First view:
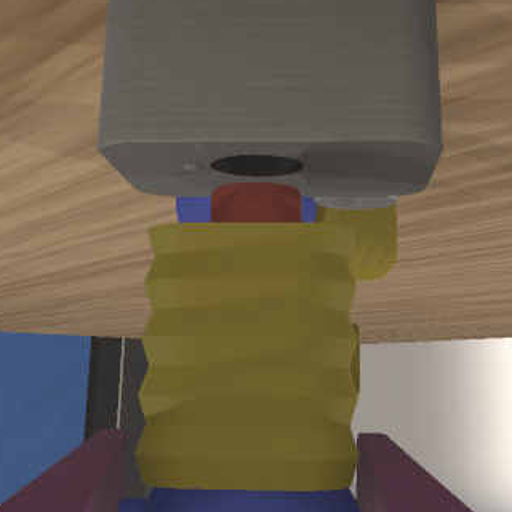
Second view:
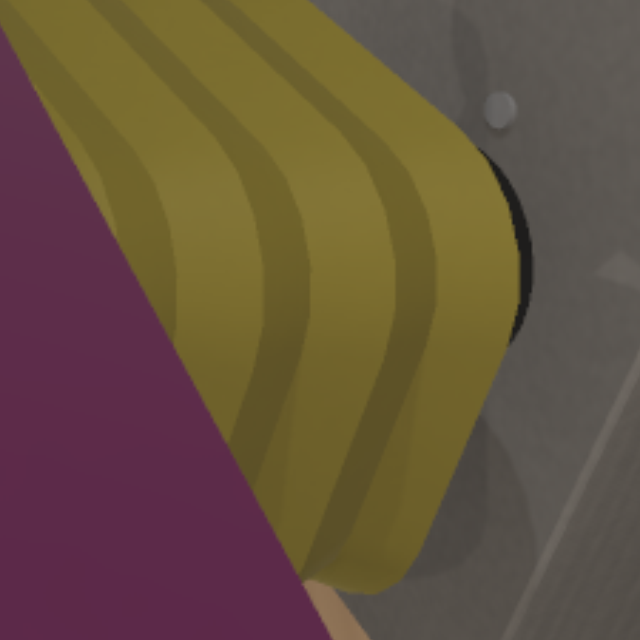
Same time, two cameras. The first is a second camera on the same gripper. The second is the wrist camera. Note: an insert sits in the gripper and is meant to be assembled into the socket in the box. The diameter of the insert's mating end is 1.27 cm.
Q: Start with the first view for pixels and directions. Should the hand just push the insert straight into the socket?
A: Yes. It's lined up and straight, so slide it straight in.
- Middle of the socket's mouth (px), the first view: (257, 166)
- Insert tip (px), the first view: (256, 191)
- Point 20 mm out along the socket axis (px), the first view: (254, 310)
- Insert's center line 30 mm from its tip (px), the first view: (253, 417)
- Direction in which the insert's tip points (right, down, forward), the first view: [0.01, -0.95, 0.32]
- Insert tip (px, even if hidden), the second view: (396, 257)
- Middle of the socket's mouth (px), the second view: (447, 251)
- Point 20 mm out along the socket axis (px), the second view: (141, 268)
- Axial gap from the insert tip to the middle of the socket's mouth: 4 mm
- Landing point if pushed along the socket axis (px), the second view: (449, 253)
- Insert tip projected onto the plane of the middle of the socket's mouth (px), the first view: (257, 165)
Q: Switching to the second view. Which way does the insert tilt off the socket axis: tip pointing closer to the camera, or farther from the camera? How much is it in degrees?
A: 0 degrees
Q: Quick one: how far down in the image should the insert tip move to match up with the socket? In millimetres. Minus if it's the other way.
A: 0
